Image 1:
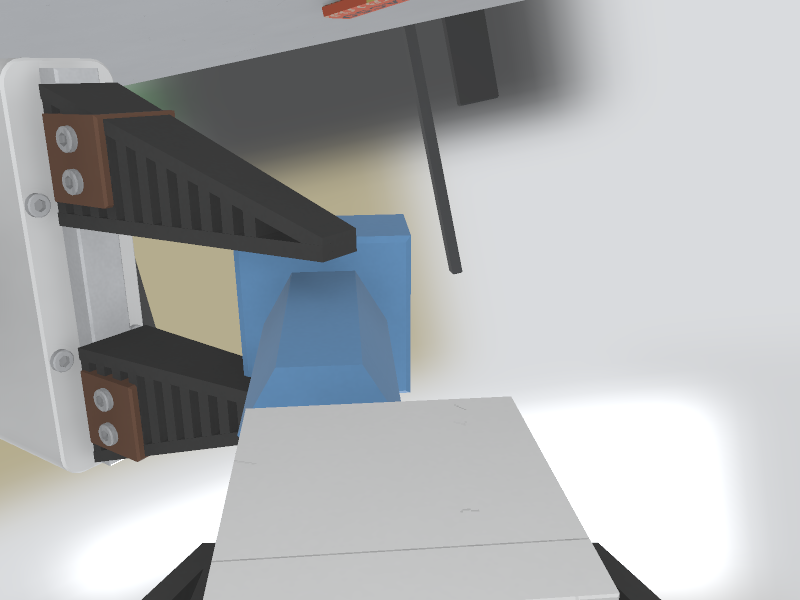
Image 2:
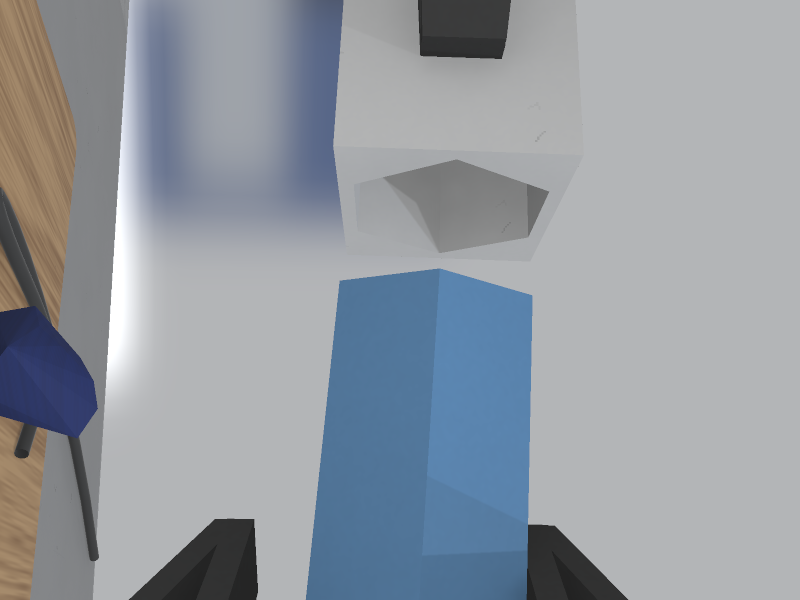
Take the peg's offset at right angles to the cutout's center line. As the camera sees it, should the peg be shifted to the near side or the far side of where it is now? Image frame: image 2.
the far side
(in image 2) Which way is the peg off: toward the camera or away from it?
Toward the camera, 7 mm.
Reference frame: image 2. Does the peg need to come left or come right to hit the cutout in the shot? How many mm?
Right, 2 mm
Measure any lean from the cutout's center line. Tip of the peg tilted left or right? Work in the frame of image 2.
Right
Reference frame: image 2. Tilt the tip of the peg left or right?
Left
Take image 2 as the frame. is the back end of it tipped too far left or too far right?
left
